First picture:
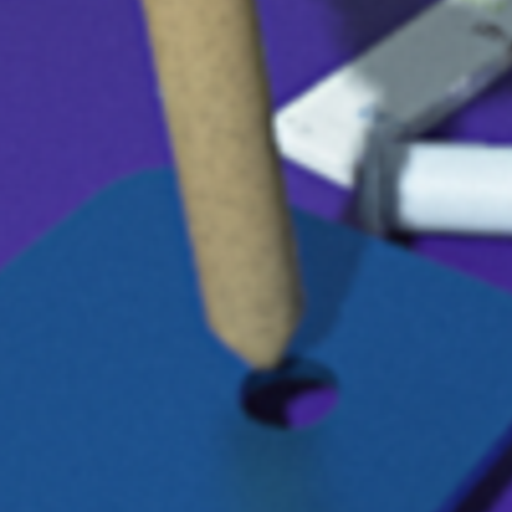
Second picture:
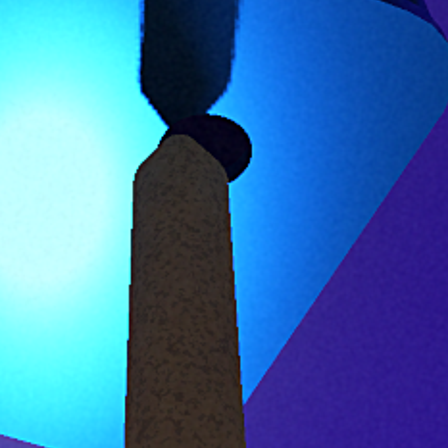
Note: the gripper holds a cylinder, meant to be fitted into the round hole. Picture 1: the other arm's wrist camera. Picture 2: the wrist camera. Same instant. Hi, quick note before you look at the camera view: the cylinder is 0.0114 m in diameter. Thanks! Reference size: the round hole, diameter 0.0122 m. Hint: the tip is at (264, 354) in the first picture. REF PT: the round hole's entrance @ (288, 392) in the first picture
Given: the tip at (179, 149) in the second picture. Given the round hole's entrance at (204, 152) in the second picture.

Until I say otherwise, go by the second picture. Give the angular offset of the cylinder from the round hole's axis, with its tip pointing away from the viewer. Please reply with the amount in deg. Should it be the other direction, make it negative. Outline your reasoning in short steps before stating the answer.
Tip at (179, 149)
30 mm back along its center line: (182, 329)
If it were straight, that would be at (197, 332)
The difference has a component of 4.2 px toward the viewer
At about 7.04 px/mm, that's 4.2 / 7.04 = 0.6 mm
Its rear end leans asin(0.6 / 30) = 1° that way, so its tip points away from the viewer
=> +1
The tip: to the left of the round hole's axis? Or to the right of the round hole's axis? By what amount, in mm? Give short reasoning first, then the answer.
Tip at (179, 149), round hole at (204, 152)
Gap along the axis ≈ 2.9 mm
Pushed straight in, it lands at (178, 134)
Its miss has a component of 23.9 px to the left
Scale that way ≈ 7.88 px/mm
Offset = 23.9 / 7.88 = 3.0 mm
=> Left, 3.0 mm
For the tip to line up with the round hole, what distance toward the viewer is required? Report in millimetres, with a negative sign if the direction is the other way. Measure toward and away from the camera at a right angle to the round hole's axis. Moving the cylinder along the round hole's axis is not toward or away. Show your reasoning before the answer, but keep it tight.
The second picture: tip at (179, 149), round hole at (204, 152)
The first picture: tip at (264, 354), round hole at (288, 392)
Let g be the gap along the axis, d the offset away from the second picture's camera, and s the offset to the right in the second picture
s ≈ -3.0 mm
In the second picture it looks -0.7 mm out along the axis: 0.63 g + 0.78 d + 0.01 s = -0.7
In the first picture it looks 4.8 mm out along the axis: 0.72 g - 0.68 d - 0.13 s = 4.8
Solving: g = 3.0 mm, d = -3.3 mm
=> -3.3
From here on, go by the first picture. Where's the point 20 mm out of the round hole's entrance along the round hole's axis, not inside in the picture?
(274, 262)
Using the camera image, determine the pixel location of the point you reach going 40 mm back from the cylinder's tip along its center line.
(213, 69)
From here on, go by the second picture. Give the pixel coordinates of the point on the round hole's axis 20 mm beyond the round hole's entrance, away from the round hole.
(218, 264)
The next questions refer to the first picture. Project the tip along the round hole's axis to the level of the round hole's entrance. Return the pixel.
(266, 372)
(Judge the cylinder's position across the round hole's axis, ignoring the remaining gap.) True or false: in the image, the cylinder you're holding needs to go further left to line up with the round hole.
False
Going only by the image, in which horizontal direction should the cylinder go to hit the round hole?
Rightward
